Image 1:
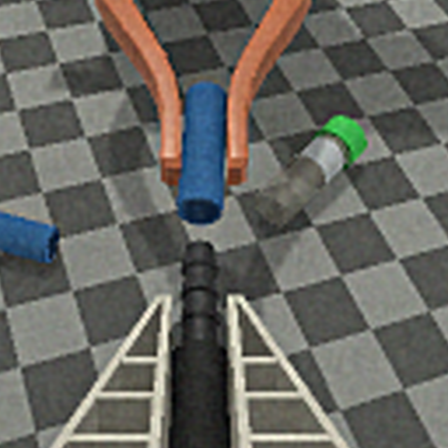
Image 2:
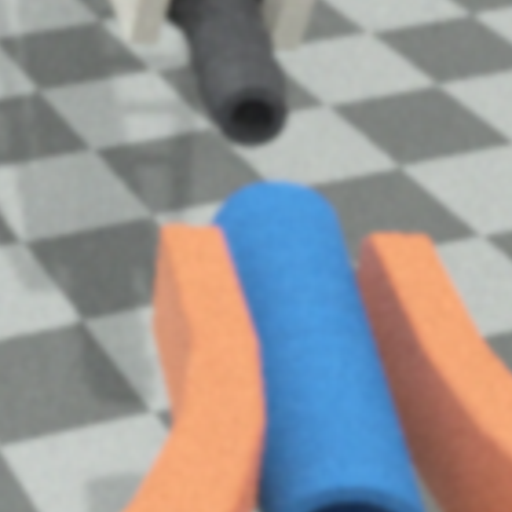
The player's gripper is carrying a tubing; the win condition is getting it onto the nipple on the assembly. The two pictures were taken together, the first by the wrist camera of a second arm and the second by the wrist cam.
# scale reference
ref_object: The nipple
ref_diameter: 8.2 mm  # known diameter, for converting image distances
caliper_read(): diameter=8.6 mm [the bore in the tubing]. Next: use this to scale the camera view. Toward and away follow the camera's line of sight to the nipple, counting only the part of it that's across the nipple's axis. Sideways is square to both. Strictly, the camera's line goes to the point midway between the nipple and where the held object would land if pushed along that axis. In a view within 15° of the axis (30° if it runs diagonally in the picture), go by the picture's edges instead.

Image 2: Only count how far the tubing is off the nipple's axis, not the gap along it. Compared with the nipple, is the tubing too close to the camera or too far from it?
Too far

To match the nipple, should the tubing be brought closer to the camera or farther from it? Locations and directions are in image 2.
Closer

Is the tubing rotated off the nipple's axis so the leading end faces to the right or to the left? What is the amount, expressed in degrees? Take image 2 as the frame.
right, 2 degrees

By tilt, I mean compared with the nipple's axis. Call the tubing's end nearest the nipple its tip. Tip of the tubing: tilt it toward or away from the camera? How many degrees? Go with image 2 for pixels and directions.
Toward, 2°

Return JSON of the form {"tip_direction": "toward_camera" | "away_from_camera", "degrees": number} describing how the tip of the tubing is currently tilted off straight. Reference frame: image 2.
{"tip_direction": "away_from_camera", "degrees": 2}

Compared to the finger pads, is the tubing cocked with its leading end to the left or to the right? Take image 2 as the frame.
right

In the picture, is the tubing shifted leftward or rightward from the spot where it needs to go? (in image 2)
It's shifted leftward.

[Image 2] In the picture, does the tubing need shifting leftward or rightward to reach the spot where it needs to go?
It needs shifting rightward.
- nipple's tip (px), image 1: (199, 249)
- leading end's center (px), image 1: (199, 212)
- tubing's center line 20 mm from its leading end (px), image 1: (203, 148)
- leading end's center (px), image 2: (273, 234)
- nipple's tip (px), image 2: (252, 117)
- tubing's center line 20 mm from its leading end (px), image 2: (308, 380)
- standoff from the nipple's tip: 0.0134 m
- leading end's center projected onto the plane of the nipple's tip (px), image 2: (247, 151)
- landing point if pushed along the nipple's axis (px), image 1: (199, 258)
